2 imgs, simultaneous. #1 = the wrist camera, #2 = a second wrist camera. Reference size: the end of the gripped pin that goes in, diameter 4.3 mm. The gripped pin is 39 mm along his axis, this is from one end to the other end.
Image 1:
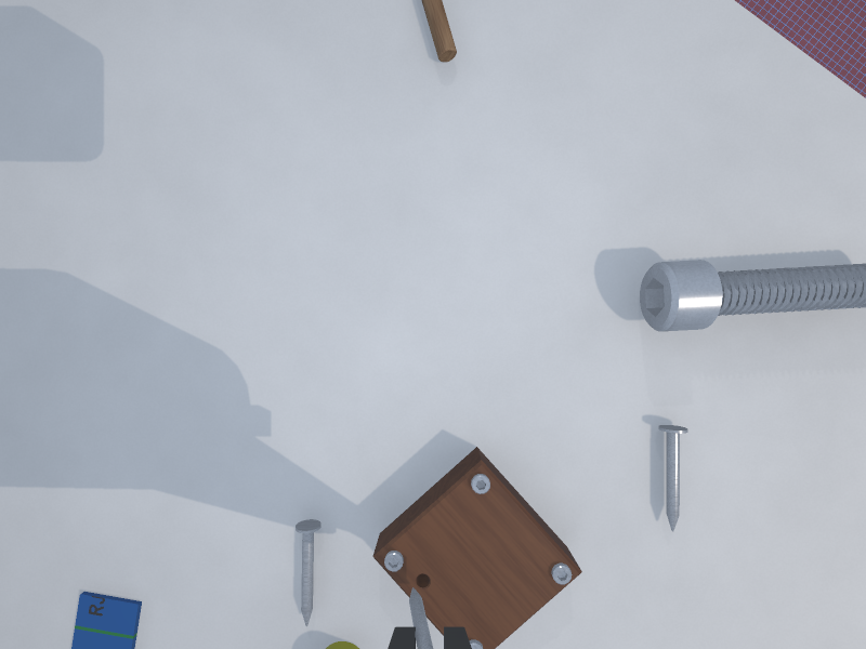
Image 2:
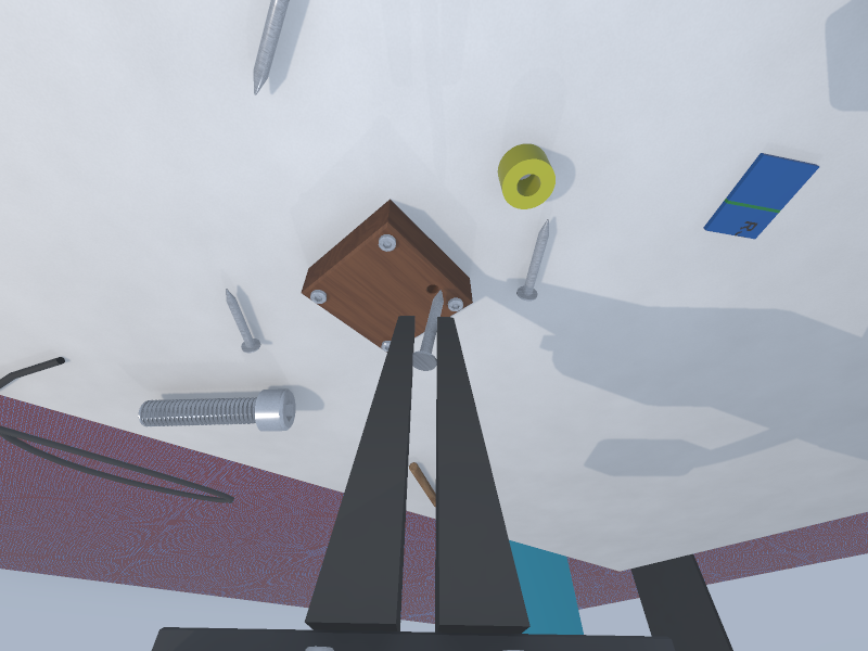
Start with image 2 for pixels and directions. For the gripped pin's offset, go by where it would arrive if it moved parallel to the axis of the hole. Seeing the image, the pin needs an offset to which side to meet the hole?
The left

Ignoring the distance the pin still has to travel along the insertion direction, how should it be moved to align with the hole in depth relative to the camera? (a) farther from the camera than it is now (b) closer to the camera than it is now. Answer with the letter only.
a

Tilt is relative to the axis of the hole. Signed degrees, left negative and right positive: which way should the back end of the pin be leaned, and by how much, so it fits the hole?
+11°

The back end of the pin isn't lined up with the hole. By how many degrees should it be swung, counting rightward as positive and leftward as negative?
+11°
